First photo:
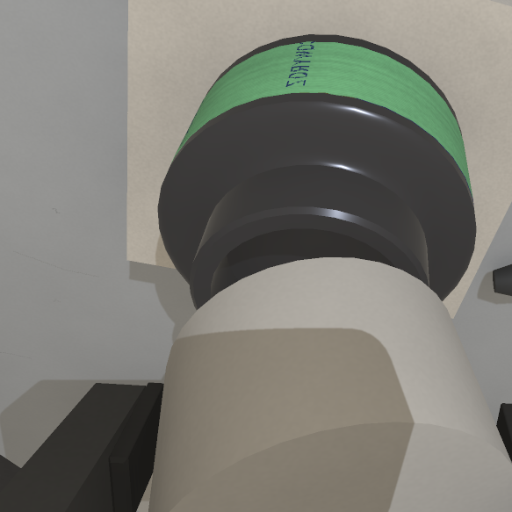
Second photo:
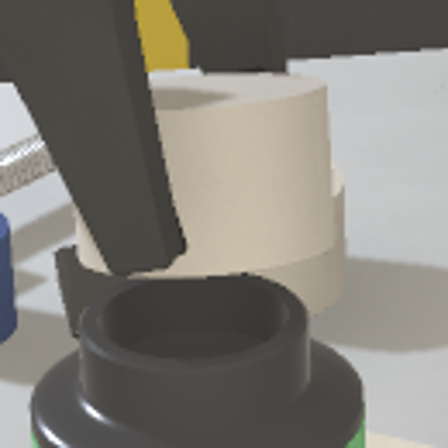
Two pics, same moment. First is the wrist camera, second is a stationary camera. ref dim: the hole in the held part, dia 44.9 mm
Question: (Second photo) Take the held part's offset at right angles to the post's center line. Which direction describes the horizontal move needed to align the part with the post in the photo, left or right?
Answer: Left

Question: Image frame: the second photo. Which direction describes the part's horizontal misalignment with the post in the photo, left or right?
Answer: Right
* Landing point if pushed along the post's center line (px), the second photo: (209, 311)
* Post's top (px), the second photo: (193, 315)
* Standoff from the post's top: 12.7 mm
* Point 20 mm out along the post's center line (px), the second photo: (188, 218)

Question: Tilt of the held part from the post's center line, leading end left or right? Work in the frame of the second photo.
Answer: Right

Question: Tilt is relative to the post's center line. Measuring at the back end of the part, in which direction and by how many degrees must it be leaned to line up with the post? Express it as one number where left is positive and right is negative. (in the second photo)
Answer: -2°
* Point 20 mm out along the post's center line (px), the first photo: (297, 398)
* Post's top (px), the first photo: (310, 302)
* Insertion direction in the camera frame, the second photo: [0.04, 0.90, 0.43]
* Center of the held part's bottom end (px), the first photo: (318, 369)
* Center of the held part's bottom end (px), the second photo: (207, 250)

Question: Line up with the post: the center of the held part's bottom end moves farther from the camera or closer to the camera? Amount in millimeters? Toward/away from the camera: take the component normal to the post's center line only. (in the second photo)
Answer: Closer, 1.6 mm

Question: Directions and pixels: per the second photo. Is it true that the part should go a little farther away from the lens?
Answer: No

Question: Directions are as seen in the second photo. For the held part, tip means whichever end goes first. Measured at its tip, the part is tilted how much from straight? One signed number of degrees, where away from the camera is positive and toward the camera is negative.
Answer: -13°
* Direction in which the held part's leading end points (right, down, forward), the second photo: [0.07, 0.98, 0.21]
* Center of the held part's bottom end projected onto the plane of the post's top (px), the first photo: (325, 312)
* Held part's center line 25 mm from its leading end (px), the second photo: (197, 117)
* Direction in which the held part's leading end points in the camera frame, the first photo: [-0.23, -0.53, 0.82]
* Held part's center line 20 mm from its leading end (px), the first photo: (334, 477)
